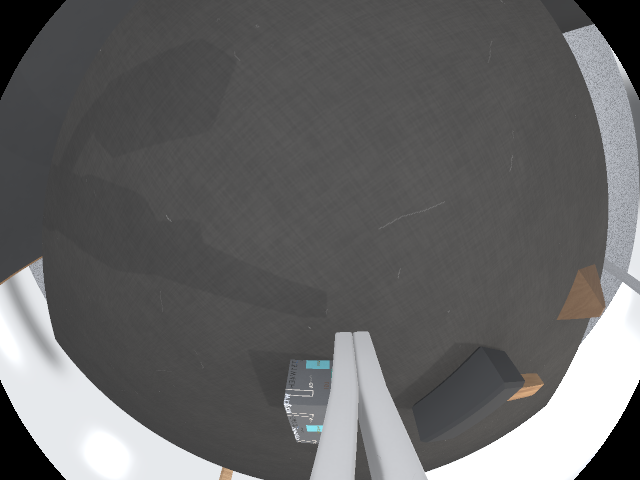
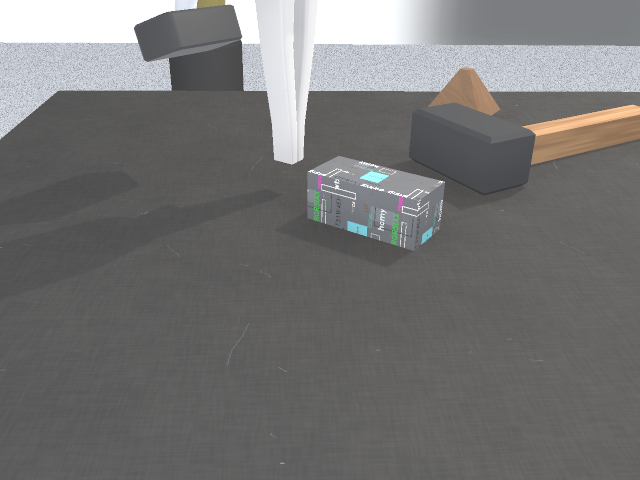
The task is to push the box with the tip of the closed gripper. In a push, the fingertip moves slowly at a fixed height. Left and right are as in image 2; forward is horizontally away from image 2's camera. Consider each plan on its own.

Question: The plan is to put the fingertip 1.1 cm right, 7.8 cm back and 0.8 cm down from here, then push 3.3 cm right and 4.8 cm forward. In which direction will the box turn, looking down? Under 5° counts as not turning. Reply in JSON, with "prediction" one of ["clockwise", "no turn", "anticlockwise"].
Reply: {"prediction": "clockwise"}

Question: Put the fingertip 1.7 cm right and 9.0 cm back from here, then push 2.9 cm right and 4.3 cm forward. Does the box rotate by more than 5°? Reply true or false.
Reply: true

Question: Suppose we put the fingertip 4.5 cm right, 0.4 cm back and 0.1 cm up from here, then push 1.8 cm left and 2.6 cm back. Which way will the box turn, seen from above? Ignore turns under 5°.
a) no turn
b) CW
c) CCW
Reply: c

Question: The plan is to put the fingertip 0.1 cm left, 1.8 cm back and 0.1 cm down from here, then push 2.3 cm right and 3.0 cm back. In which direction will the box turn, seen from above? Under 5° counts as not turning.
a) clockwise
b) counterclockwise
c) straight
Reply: b

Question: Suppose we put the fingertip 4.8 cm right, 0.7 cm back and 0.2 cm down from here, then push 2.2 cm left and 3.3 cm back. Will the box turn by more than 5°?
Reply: Yes.

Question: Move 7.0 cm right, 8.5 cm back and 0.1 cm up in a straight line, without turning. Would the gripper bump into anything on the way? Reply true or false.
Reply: true
